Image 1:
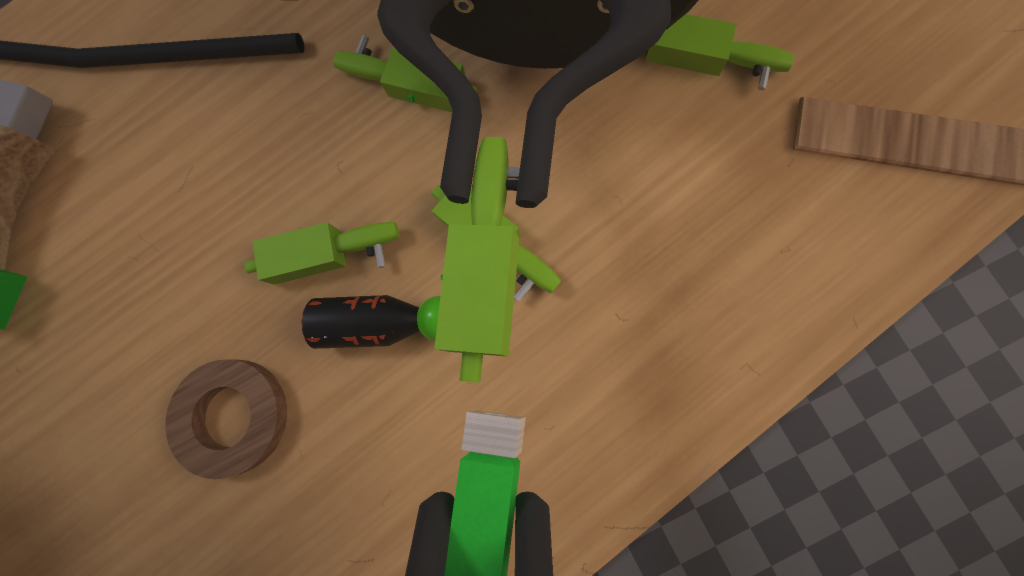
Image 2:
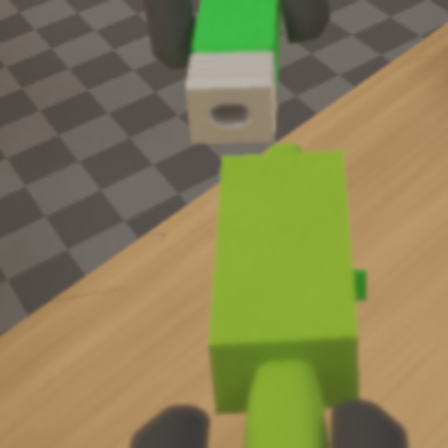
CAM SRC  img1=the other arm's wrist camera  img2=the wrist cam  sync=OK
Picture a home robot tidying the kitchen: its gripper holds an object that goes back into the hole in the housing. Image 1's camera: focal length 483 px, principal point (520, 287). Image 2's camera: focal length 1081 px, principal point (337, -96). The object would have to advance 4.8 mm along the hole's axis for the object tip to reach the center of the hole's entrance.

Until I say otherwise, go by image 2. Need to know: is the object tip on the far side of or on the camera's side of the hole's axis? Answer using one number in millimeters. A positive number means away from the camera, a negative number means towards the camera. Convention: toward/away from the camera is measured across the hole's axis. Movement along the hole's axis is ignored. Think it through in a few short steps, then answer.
Image 2: tip at (284, 151), hole at (230, 115)
Image 1: tip at (469, 381), hole at (497, 414)
Let g be the gap along the axis, d the offset away from image 2's camera, and s the offset to the right in image 2
s ≈ 5.9 mm
In image 2 it looks 3.1 mm out along the axis: 0.63 g + 0.78 d - 0.03 s = 3.1
In image 1 it looks 5.0 mm out along the axis: 1.0 g + 0.06 d + 0.02 s = 5.0
Solving: g = 4.9 mm, d = 0.3 mm
Answer: 0.3

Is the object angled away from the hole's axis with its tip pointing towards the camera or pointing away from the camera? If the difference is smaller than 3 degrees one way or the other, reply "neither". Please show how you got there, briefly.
Tip at (284, 151)
30 mm back along its center line: (285, 401)
If it were straight, that would be at (273, 408)
The difference has a component of 7.2 px towards the camera
At about 8.57 px/mm, that's 7.2 / 8.57 = 0.8 mm
Its tail end leans asin(0.8 / 30) = 2° that way, so its tip points away from the camera
Answer: neither

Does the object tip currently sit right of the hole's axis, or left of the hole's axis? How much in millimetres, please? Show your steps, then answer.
Tip at (284, 151), hole at (230, 115)
Gap along the axis ≈ 4.8 mm
Pushed straight in, it lands at (285, 121)
Its miss has a component of 55.7 px right
Scale that way ≈ 9.4 px/mm
Offset = 55.7 / 9.4 = 5.9 mm
Answer: Right, 5.9 mm
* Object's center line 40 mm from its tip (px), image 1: (491, 169)
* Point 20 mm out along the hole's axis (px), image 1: (511, 300)
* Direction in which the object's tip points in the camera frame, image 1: [-0.09, 0.98, -0.17]
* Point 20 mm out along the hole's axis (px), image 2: (214, 257)
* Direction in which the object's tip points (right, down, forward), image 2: [-0.05, -0.44, 0.89]
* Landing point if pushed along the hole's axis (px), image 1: (465, 409)

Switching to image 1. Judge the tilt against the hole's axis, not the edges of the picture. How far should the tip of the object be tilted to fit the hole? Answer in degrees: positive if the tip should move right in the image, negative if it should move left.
-2°

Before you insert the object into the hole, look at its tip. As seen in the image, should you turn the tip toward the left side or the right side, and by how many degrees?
The left side, 2 degrees

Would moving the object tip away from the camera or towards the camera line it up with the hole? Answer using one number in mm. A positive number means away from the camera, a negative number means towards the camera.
-2.2

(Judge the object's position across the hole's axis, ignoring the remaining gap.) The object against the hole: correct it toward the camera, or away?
toward the camera
